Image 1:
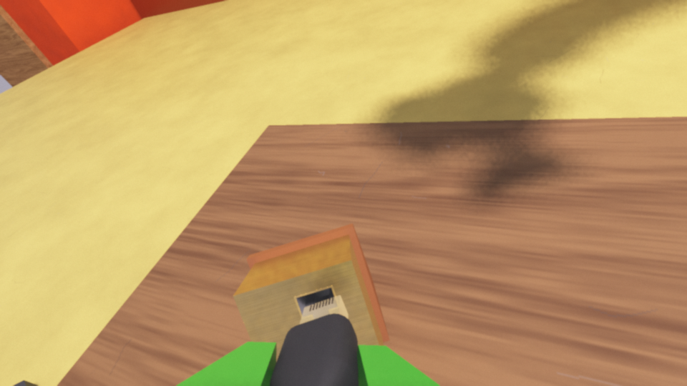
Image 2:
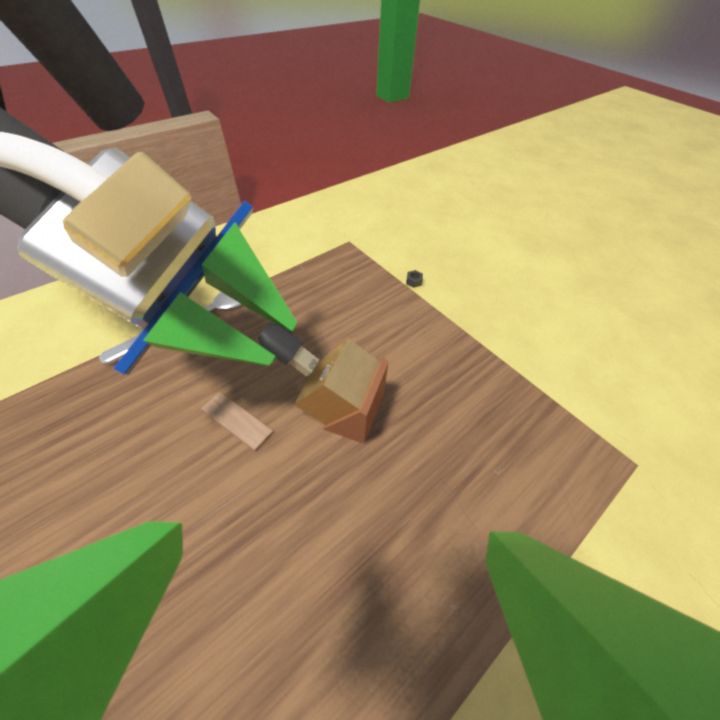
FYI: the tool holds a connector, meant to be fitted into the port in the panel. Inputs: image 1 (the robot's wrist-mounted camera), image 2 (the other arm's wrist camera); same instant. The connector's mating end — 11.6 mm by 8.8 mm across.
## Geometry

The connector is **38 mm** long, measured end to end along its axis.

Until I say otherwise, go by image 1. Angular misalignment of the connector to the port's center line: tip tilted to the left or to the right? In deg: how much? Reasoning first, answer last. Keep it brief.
Tip at (326, 310)
30 mm back along its center line: (314, 381)
If it were straight, that would be at (320, 383)
The difference has a component of 6.6 px to the left
At about 4.7 px/mm, that's 6.6 / 4.7 = 1.4 mm
Its tail end leans asin(1.4 / 30) = 3° that way, so its tip points to the right
So: 3 deg right
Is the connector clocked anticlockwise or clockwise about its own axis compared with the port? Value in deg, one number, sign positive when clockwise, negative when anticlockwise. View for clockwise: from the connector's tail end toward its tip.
-4
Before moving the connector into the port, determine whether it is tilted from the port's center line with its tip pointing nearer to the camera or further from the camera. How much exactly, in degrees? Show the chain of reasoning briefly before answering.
If it were straight, the connector would be seen about 29° from end-on
It's seen about 29° from end-on
Its tail end leans 29 - 29 = 0°
So: 0 deg
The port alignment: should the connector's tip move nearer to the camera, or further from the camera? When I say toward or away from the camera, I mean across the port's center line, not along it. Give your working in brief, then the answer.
Image 1: tip at (326, 310), port at (316, 302)
Image 2: tip at (313, 368), port at (325, 371)
Let g be the gap along the axis, d the offset away from image 1's camera, and s the offset to the right in image 1
s ≈ 3.2 mm
In image 1 it looks 2.0 mm out along the axis: 0.47 g + 0.88 d - 0.03 s = 2.0
In image 2 it looks 7.9 mm out along the axis: 0.98 g + 0.2 d - 0.03 s = 7.9
Solving: g = 8.6 mm, d = -2.2 mm
So: Further
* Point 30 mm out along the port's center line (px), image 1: (308, 364)
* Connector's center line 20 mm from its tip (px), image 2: (287, 348)
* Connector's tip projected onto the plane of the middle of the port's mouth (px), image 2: (323, 375)
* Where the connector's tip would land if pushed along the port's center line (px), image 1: (327, 296)
